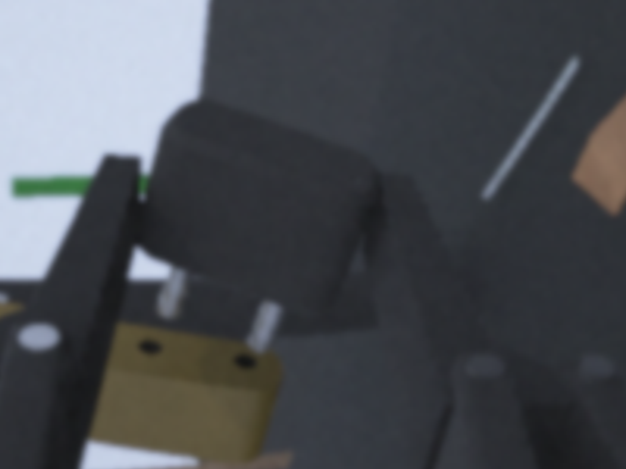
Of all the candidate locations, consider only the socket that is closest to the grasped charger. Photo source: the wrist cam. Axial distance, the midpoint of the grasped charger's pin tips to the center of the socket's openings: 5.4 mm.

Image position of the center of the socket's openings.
(197, 354)
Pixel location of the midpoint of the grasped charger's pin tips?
(213, 329)
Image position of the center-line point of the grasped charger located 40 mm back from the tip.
(274, 149)
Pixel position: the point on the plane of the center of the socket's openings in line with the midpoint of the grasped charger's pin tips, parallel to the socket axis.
(208, 351)
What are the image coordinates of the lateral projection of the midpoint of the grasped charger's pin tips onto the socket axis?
(202, 333)
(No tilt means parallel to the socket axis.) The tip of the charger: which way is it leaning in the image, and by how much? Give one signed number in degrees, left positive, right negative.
6°
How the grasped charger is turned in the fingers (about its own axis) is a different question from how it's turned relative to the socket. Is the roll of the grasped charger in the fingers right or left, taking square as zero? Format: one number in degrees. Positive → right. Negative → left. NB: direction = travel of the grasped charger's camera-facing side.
-11
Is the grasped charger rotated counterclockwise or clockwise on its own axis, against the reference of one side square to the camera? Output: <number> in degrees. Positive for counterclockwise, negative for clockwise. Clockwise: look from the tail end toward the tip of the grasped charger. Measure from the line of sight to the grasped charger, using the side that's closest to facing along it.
-2
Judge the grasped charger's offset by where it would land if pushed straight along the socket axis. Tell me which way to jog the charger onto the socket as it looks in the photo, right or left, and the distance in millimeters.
Left, 2 millimeters
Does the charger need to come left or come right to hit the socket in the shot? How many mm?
Left, 2 mm
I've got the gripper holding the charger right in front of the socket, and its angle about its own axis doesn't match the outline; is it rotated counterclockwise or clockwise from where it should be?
It's rotated 11° clockwise from where it should be.
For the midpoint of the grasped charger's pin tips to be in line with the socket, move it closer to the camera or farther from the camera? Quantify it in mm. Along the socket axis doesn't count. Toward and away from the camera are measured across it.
Closer, 2 mm
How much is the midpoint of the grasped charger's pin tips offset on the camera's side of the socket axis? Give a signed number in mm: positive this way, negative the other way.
-2
